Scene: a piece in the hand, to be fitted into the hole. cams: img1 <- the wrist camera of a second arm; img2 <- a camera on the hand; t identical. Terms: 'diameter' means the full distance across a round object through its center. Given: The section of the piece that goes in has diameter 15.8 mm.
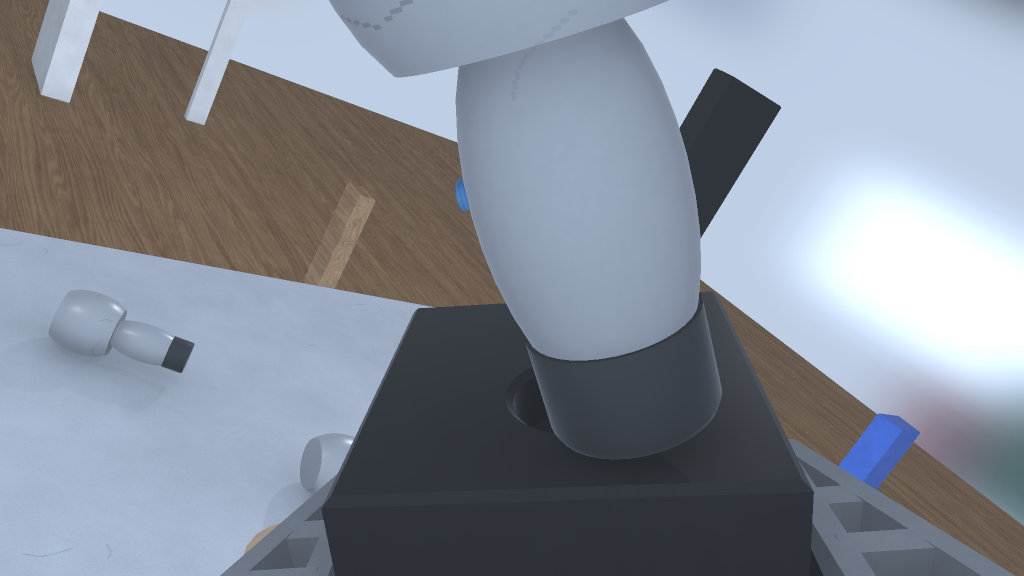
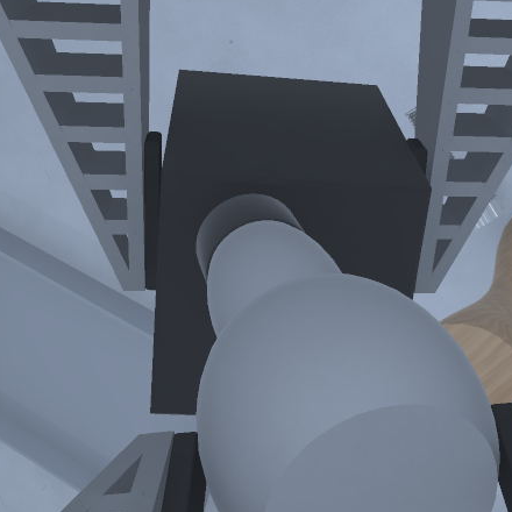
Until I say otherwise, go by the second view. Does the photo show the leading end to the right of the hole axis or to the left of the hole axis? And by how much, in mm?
2.8 mm left
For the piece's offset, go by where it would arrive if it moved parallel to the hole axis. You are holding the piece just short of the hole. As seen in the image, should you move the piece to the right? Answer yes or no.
Yes
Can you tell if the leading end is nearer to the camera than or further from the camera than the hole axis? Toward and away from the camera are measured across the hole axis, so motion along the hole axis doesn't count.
nearer
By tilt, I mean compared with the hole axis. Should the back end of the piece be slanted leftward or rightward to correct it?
It should be slanted leftward.
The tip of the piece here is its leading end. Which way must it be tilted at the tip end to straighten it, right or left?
right
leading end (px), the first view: [635, 408]
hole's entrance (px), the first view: [591, 390]
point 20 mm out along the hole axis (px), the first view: [579, 201]
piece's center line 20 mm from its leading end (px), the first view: [582, 205]
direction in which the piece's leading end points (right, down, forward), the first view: [0.27, 0.90, 0.35]
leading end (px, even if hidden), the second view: [247, 240]
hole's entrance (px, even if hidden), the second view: [268, 281]
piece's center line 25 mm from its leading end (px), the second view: [289, 323]
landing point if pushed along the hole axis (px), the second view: [247, 234]
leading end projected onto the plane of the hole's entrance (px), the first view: [636, 430]
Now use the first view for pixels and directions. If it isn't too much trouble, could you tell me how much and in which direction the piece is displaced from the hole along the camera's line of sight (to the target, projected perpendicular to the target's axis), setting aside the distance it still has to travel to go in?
7.9 mm toward the camera
